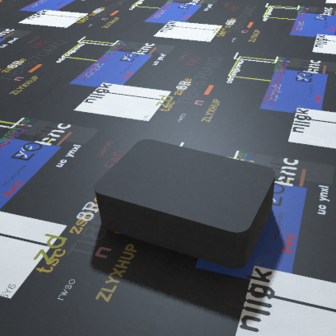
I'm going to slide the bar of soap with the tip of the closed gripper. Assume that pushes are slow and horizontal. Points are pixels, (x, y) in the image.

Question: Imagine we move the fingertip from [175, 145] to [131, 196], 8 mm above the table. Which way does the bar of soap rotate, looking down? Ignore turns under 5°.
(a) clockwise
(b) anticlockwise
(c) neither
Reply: b
